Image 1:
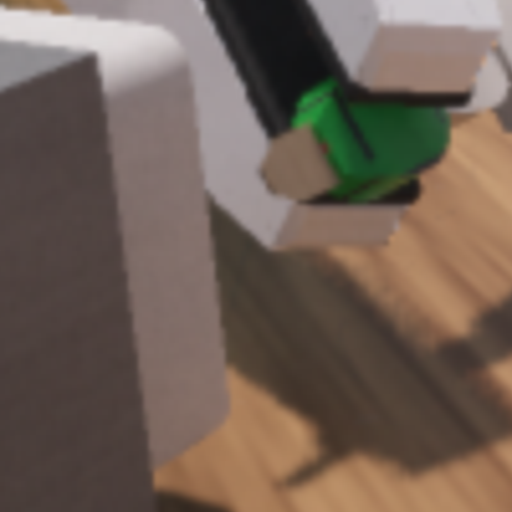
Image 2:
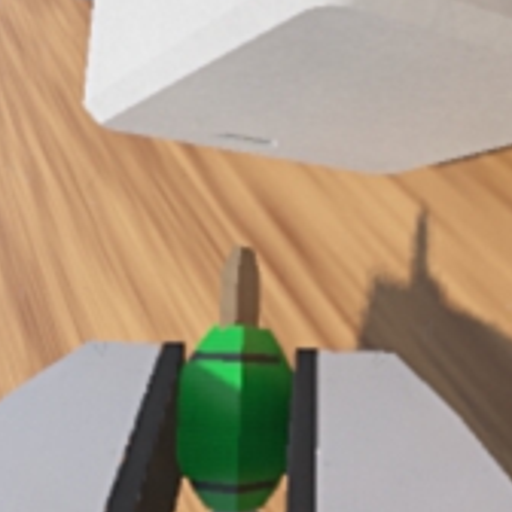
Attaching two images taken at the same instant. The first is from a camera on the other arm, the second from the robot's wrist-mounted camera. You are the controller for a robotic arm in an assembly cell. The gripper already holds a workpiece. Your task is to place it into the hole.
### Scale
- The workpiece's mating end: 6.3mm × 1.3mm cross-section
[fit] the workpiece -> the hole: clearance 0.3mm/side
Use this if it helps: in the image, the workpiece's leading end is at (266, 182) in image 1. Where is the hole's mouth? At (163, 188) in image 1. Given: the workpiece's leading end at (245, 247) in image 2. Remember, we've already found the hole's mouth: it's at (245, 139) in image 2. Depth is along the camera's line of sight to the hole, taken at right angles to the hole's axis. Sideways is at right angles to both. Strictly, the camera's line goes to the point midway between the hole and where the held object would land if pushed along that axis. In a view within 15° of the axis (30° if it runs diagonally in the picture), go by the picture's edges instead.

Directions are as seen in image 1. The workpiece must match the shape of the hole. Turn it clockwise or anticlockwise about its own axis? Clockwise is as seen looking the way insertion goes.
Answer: Anticlockwise

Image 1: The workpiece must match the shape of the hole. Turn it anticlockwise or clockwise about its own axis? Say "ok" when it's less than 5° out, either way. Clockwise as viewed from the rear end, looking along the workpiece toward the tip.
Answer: Anticlockwise

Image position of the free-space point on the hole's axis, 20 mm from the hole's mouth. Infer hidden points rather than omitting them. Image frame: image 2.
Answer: (236, 350)

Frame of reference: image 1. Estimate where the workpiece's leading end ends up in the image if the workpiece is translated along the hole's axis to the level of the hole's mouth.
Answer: (196, 219)

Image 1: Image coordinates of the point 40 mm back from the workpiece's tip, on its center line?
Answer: (502, 60)

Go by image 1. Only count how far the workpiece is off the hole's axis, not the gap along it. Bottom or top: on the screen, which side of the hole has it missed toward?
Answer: bottom

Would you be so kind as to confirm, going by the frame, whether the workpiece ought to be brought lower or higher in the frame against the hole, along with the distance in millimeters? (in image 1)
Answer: Higher, 3.6 mm

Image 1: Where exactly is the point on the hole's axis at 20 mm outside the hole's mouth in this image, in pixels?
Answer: (303, 120)

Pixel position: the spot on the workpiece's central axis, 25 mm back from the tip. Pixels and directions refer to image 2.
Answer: (235, 502)

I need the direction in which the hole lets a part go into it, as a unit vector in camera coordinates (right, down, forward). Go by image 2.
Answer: [0.03, -0.98, 0.20]

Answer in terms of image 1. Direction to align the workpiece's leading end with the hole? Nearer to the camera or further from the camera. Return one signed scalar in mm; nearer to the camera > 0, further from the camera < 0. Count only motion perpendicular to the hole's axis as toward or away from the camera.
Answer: -1.9

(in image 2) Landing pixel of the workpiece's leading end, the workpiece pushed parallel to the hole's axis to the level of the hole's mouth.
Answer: (249, 149)

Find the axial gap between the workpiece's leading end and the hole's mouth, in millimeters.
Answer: 9.8 mm

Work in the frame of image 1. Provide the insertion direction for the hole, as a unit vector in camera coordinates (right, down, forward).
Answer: [-0.57, 0.27, -0.78]
